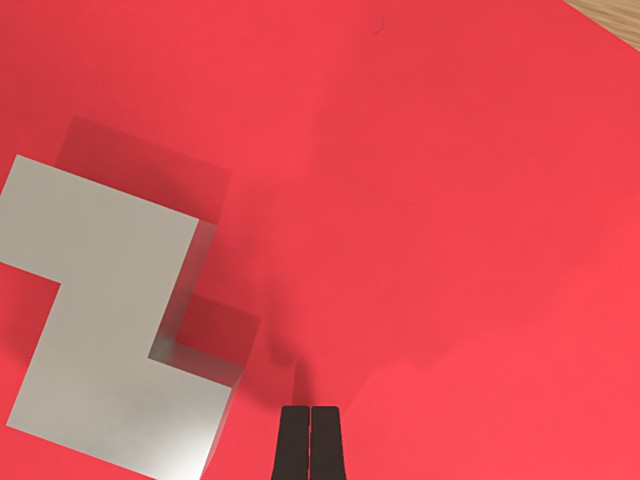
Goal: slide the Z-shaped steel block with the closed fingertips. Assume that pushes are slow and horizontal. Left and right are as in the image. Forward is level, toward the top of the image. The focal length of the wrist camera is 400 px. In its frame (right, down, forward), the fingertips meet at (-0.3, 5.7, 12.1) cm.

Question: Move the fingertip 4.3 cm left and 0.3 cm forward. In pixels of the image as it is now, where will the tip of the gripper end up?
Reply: (169, 418)

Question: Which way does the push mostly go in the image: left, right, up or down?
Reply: left

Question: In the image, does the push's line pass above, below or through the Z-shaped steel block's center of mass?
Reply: Below it

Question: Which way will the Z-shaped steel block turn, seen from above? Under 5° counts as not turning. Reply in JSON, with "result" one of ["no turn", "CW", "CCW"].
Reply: {"result": "CW"}
